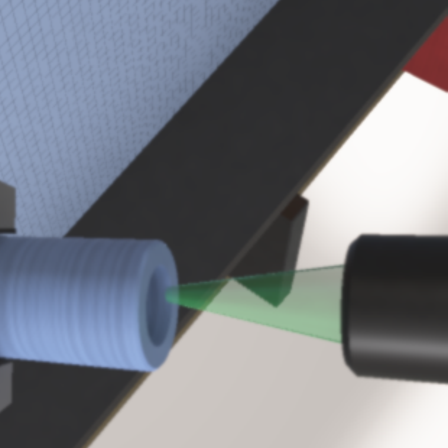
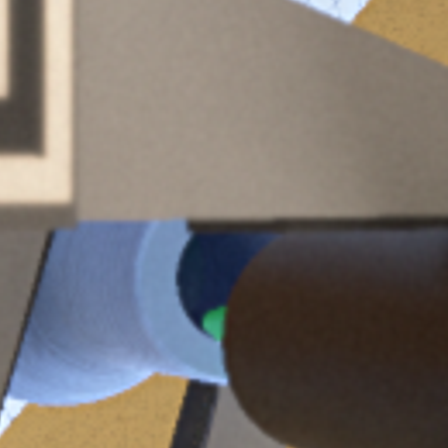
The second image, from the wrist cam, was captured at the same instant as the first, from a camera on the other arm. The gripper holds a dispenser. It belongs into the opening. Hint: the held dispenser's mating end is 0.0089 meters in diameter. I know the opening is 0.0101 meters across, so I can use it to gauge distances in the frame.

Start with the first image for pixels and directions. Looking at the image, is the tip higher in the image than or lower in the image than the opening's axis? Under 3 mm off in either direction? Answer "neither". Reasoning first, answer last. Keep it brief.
Tip at (168, 294), opening at (159, 305)
Gap along the axis ≈ 2.3 mm
Pushed straight in, it lands at (149, 293)
Its miss has a component of 12.0 px up in the image
Scale that way ≈ 8.2 px/mm
Offset = 12.0 / 8.2 = 1.5 mm
Answer: neither

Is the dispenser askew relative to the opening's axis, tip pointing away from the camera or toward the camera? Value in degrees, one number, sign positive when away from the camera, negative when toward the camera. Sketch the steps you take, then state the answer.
If it were straight, the dispenser would be seen about 72° from end-on
It's seen about 72° from end-on
Its rear end leans 72 - 72 = 0°
Answer: 0

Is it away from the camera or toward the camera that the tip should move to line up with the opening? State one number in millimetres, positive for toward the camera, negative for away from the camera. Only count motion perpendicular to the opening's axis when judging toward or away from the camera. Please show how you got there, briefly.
The first image: tip at (168, 294), opening at (159, 305)
The second image: tip at (214, 322), opening at (239, 278)
Let g be the gap along the axis, d the offset away from the first image's camera, and s the offset downward in the first image
s ≈ -1.5 mm
In the first image it looks 0.9 mm out along the axis: 0.95 g + 0.31 d = 0.9
In the second image it looks 3.4 mm across the axis (down is positive): -0.95 d + 0.3 s = 3.4
Solving: g = 2.3 mm, d = -4.1 mm
Answer: -4.1

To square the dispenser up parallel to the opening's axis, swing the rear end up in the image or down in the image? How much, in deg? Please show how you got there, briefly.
Tip at (168, 294)
20 mm back along its center line: (345, 304)
If it were straight, that would be at (345, 304)
The difference has a component of 0.3 px up in the image
At about 9.19 px/mm, that's 0.3 / 9.19 = 0.0 mm
Its rear end leans asin(0.0 / 20) = 0° that way
Answer: 0°
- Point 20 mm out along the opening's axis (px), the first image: (328, 316)
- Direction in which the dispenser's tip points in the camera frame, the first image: [-0.87, -0.02, 0.49]
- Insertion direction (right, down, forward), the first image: [-0.88, -0.02, 0.48]
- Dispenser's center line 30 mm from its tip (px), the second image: (384, 345)
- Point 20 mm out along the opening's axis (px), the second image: (347, 285)
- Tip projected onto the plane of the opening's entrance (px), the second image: (203, 321)

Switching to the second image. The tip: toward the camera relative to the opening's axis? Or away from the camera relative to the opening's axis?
Toward

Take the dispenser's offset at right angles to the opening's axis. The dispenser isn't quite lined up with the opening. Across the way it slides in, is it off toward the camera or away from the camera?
toward
